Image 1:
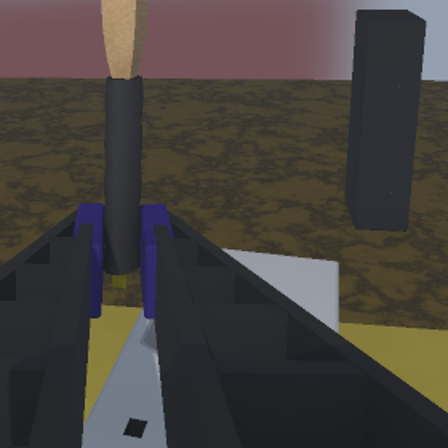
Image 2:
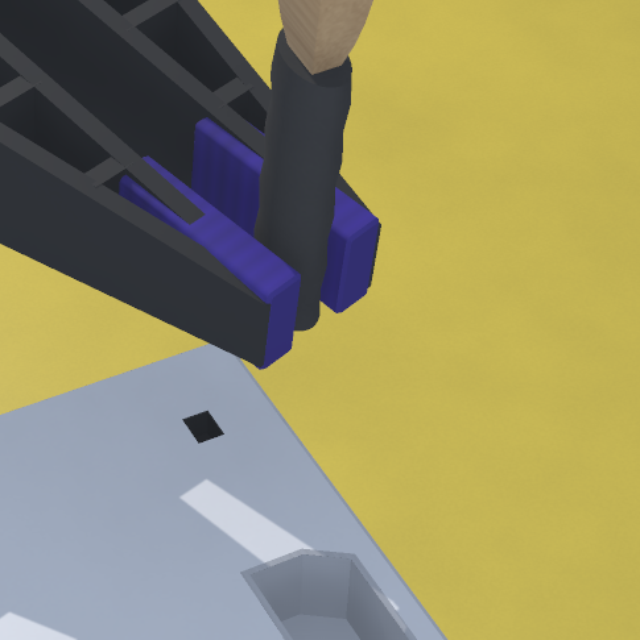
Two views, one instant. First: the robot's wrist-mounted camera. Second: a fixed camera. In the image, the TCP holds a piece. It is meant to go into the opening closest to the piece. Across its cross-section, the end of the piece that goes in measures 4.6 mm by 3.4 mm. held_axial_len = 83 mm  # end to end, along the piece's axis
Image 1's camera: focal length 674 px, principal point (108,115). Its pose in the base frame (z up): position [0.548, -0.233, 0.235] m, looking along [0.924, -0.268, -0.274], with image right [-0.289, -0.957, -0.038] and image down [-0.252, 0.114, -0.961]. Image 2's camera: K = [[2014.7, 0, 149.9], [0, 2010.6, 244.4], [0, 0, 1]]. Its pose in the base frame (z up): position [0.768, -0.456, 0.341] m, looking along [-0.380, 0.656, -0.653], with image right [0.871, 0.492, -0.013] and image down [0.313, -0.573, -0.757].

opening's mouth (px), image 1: (135,427)
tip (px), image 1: (121,284)
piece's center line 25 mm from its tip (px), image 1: (123,179)
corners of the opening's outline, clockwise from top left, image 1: (130,418), (147,421), (140,437), (123,434)
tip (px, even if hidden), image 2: (281,318)
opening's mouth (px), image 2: (203,426)
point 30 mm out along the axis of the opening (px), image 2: (204,276)
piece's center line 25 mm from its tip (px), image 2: (297,191)
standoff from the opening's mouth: 29.2 mm
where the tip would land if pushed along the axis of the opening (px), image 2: (275,465)
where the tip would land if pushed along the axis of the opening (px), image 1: (125,390)
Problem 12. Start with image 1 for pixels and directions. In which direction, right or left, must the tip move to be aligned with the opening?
right
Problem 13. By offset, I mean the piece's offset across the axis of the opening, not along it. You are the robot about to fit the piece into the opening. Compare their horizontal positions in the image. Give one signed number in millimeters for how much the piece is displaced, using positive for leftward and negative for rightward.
+2.1 mm
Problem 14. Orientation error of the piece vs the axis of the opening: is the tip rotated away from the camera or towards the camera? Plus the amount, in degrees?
6.8° towards
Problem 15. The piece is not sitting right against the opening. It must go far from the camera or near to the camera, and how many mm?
Near to the camera, by 12.9 mm.
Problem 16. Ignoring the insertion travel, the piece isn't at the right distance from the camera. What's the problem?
It's too far from the camera.
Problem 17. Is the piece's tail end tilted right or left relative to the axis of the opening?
right
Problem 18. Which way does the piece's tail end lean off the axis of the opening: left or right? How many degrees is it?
2.8° right
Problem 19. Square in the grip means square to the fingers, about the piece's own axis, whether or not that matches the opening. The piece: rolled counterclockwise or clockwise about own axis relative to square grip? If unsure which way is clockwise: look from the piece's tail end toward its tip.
clockwise
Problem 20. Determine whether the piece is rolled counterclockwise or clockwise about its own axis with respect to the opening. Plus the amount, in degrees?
1.0° counterclockwise
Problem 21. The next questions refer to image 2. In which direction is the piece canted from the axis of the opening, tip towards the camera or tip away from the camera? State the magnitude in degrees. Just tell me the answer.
6.7° away
